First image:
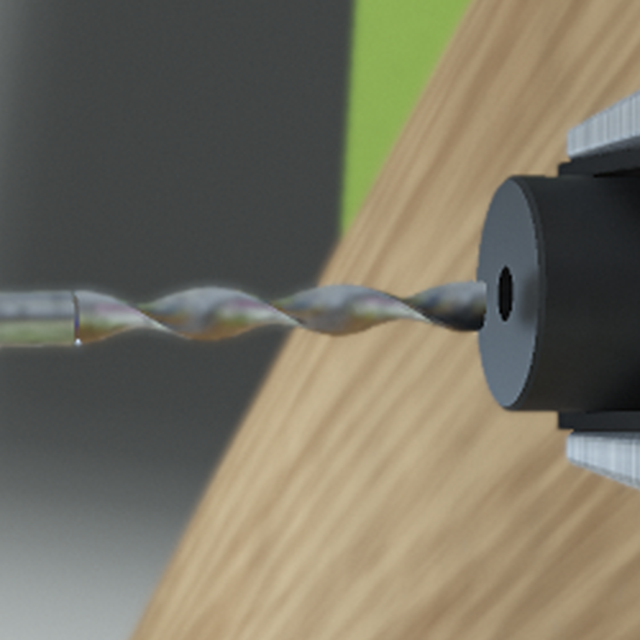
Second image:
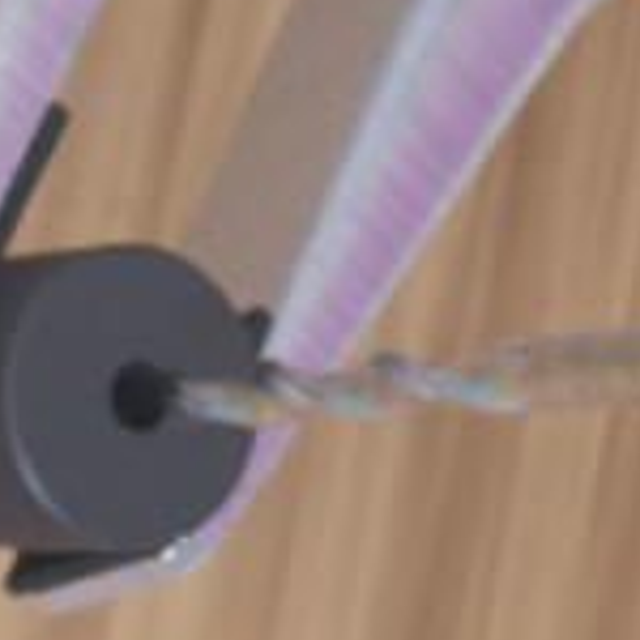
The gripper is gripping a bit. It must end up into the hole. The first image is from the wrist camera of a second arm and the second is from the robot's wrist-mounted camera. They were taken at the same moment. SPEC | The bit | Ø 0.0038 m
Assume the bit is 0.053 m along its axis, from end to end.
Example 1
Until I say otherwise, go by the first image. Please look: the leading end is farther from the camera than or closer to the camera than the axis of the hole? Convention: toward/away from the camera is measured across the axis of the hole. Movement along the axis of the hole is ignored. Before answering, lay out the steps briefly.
The first image: leading end at (482, 306), hole at (505, 293)
The second image: leading end at (175, 398), hole at (139, 396)
Let g be the gap along the axis, d the offset away from the first image's camera, and s the offset downward in the first image
s ≈ 0.9 mm
In the first image it looks 1.6 mm out along the axis: 0.96 g + 0.28 d = 1.6
In the second image it looks 2.0 mm out along the axis: 0.56 g - 0.58 d + 0.59 s = 2.0
Solving: g = 1.9 mm, d = -0.7 mm
Answer: closer
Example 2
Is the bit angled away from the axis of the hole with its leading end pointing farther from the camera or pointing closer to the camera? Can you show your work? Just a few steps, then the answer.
If it were straight, the bit would be seen about 74° from end-on
It's seen about 71° from end-on
Its rear end leans 74 - 71 = 3° closer to the camera, so its leading end points farther from the camera
Answer: farther
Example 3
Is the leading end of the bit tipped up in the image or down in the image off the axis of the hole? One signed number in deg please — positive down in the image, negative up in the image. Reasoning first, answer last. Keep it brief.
Leading end at (482, 306)
30 mm back along its center line: (64, 317)
If it were straight, that would be at (61, 301)
The difference has a component of 16.4 px down in the image
At about 14.69 px/mm, that's 16.4 / 14.69 = 1.1 mm
Its rear end leans asin(1.1 / 30) = 2° that way, so its leading end points up in the image
Answer: -2
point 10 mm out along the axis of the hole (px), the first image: (370, 291)
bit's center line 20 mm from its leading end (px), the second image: (419, 381)
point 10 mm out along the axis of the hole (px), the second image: (245, 391)
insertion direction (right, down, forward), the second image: [-0.61, -0.03, 0.79]
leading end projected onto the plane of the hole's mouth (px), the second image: (156, 399)
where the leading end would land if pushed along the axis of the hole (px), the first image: (507, 306)
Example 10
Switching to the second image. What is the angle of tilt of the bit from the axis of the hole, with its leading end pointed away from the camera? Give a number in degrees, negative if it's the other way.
-4
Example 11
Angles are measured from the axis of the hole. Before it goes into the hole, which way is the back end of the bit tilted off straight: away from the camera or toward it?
The back end is tilted 4° away from the camera.
